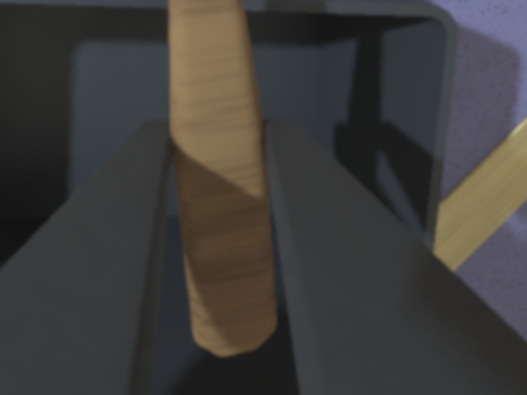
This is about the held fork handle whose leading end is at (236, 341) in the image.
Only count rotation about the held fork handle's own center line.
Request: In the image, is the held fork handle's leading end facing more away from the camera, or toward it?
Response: Away
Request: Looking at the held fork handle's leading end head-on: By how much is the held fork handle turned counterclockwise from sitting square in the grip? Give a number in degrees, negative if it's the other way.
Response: -10.7
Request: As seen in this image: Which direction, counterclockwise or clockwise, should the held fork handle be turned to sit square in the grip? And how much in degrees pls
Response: Clockwise, 10.7 degrees
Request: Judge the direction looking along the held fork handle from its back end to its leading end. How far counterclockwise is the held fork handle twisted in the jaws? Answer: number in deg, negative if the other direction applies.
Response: 10.7
